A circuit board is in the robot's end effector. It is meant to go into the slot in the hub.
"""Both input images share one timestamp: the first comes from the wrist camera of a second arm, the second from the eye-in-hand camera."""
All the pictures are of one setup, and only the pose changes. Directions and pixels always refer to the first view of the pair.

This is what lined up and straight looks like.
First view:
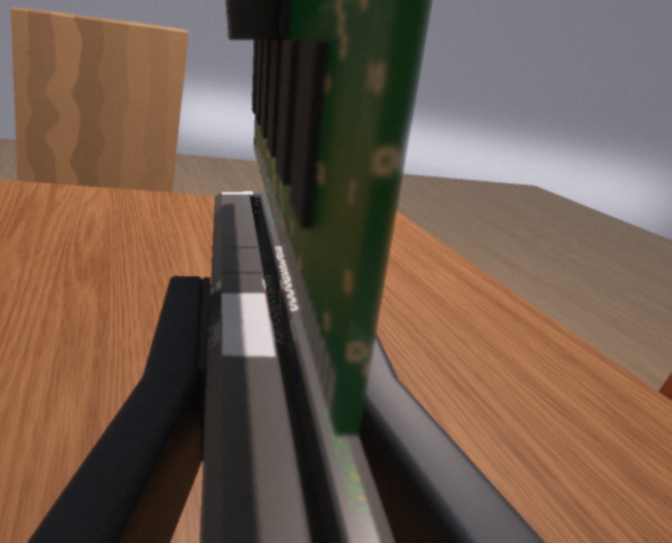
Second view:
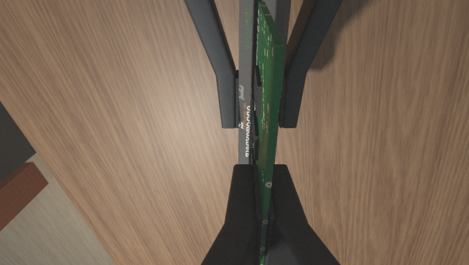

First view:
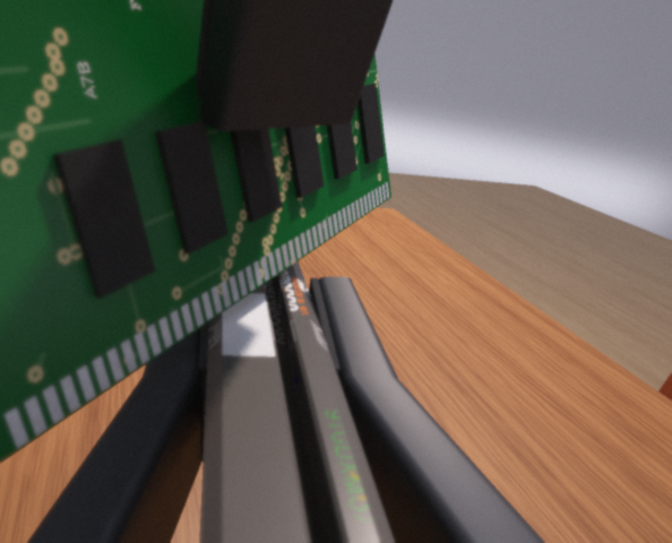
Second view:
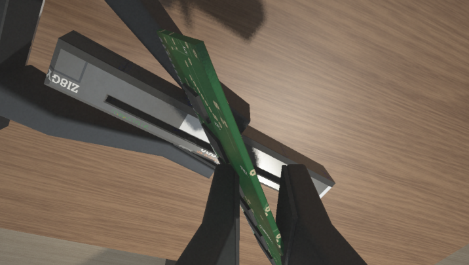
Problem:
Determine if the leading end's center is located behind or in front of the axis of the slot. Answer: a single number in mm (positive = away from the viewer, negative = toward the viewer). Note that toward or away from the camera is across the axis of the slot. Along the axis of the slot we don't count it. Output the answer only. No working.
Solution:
-4
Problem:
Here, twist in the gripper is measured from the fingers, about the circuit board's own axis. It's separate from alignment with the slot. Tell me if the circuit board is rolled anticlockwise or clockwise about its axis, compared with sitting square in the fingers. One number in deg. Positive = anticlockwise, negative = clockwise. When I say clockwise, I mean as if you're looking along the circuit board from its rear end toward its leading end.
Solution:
21
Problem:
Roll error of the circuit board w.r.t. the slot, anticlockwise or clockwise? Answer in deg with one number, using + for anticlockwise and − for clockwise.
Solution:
-37
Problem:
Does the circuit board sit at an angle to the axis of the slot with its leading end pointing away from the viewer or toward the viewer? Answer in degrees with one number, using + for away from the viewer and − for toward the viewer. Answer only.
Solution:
-7
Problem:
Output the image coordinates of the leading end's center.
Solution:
[276, 273]

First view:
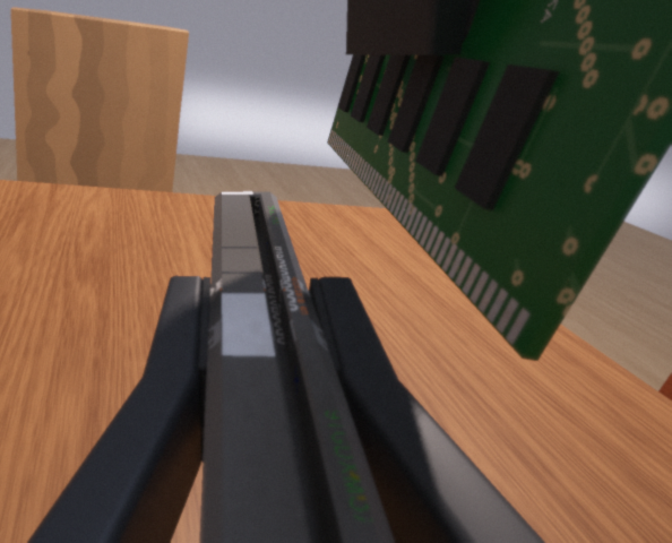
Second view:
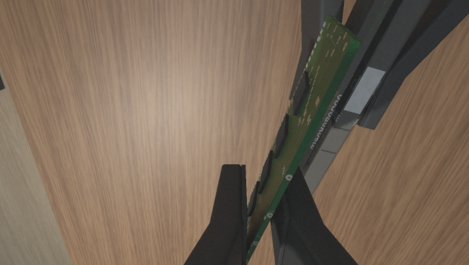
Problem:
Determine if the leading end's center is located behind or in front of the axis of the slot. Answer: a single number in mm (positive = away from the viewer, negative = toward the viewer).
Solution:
18
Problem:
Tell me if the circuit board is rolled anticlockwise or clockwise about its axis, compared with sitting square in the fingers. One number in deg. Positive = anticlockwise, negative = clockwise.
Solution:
-17
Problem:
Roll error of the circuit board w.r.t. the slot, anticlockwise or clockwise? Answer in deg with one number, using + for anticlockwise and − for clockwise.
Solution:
0
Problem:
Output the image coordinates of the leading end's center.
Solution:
[381, 200]

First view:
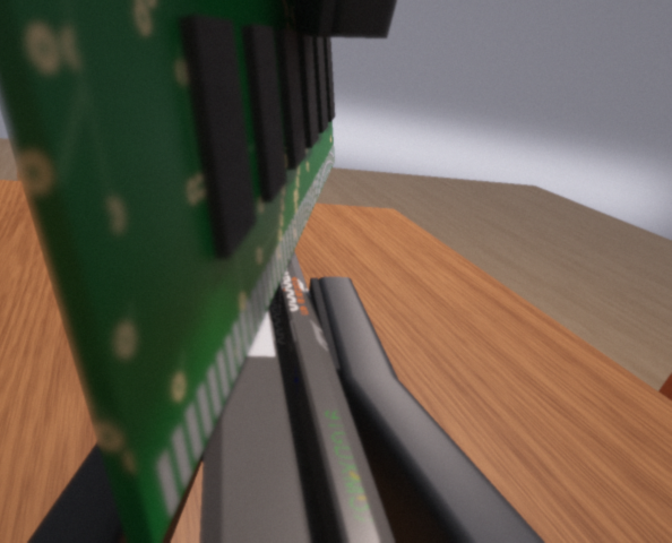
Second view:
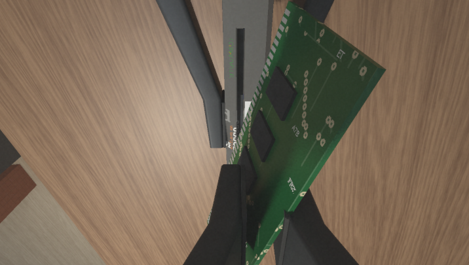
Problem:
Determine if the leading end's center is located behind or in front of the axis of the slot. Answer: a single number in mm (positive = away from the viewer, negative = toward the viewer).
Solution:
-12
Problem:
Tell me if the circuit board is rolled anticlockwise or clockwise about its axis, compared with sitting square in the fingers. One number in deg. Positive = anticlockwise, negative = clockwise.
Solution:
-17
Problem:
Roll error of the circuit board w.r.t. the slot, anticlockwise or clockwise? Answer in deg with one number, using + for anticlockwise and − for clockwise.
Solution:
-17
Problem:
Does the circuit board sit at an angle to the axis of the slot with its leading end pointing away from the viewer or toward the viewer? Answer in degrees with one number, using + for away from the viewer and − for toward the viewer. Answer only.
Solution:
-3
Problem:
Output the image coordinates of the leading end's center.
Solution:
[295, 235]
